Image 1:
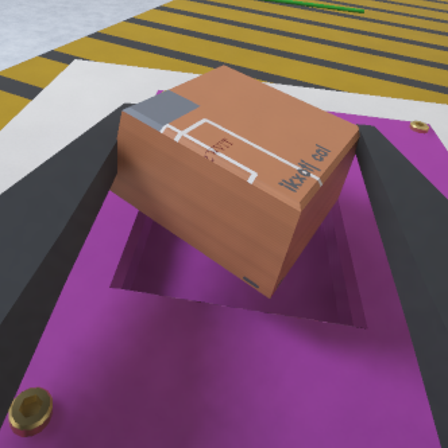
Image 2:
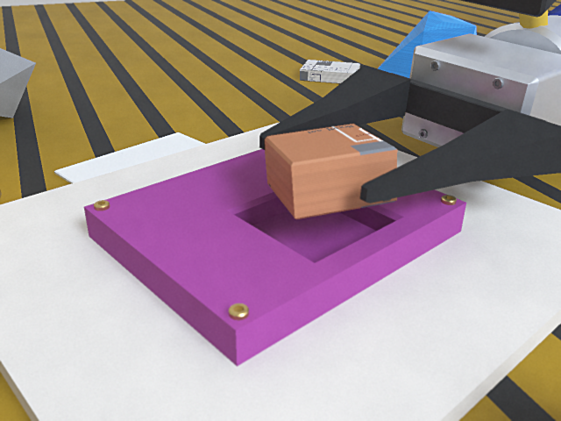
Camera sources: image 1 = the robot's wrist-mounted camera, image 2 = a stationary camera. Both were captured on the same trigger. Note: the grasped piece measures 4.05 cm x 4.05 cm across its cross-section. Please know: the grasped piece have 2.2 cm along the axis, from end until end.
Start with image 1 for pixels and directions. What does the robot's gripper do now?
Tilt the grasped piece's back end 8° left, pivoting on its leading end. Twist it 26° counterclockwise, as seen from its back end. Shift the grasped piece 4 mm right and 4 mm farther from the camera. Then slide it straight in.

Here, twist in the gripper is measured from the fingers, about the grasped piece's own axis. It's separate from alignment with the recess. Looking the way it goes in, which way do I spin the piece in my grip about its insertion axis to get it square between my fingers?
Counterclockwise

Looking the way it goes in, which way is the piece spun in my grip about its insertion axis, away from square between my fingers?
Clockwise

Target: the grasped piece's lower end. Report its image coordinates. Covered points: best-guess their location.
(229, 197)

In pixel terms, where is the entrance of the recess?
(241, 221)

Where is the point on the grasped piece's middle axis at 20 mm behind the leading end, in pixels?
(250, 125)

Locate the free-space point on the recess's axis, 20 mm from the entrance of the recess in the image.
(250, 152)

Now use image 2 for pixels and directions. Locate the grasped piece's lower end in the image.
(328, 193)

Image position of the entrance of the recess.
(314, 213)

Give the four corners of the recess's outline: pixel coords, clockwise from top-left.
(233, 210), (314, 178), (396, 216), (314, 258)

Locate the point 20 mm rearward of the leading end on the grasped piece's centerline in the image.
(326, 145)

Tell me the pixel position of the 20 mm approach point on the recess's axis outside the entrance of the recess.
(316, 169)

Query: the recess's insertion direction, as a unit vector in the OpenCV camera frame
[-0.01, 0.88, 0.48]

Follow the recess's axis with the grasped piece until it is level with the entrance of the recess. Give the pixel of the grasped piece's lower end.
(327, 213)

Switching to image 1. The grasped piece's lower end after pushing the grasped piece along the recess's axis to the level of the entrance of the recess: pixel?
(226, 229)
